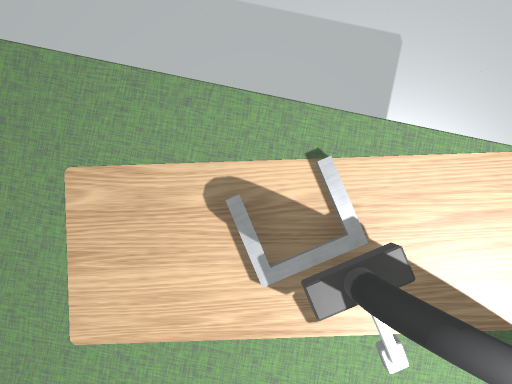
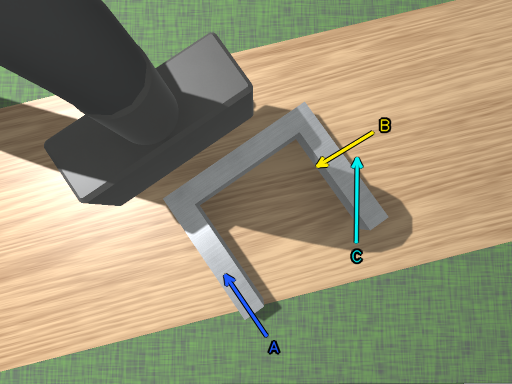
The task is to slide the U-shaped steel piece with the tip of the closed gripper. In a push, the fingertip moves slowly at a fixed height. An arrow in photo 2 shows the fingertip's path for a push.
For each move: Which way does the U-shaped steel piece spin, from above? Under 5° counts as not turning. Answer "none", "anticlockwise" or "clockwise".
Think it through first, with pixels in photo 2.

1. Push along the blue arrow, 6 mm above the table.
Center of mass: [264, 193]
Path: [266, 335] to [225, 275]
Looking along the push, its line passes 77 mm left of the center of mass.
Pushing on the left turns it clockwise.
Answer: clockwise
